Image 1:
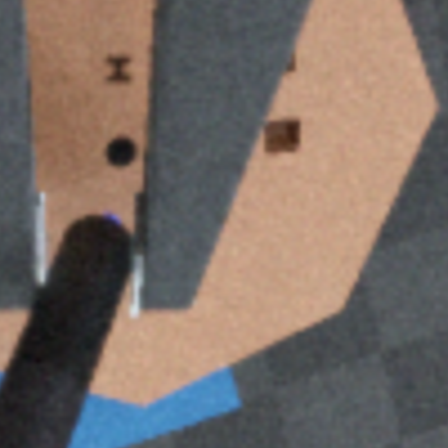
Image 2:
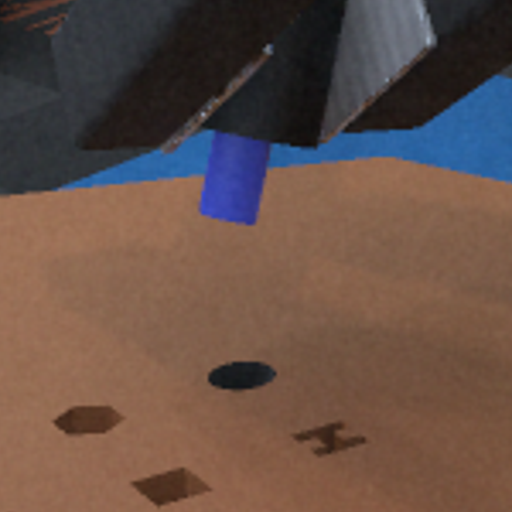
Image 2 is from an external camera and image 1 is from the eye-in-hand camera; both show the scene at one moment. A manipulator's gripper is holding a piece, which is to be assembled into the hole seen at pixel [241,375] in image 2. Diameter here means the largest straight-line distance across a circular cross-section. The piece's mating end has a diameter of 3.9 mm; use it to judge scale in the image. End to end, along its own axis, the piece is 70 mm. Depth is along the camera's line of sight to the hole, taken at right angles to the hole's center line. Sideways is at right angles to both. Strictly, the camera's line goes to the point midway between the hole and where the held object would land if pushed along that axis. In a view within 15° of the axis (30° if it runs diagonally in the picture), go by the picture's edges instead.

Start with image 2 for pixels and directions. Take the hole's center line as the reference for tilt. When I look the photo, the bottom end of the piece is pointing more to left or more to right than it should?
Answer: left
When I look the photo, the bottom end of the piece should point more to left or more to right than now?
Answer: right
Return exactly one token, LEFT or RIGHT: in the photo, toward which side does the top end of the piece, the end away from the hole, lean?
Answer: RIGHT
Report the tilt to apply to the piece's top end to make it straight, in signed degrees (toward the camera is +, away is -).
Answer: +18°
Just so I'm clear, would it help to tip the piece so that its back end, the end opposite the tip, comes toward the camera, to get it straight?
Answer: Yes
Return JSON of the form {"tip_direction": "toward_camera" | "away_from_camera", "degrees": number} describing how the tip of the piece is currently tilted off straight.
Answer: {"tip_direction": "toward_camera", "degrees": 18}
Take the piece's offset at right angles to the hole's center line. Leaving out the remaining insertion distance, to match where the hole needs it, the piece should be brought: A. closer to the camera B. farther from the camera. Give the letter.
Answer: A
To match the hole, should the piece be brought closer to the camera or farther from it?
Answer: Closer
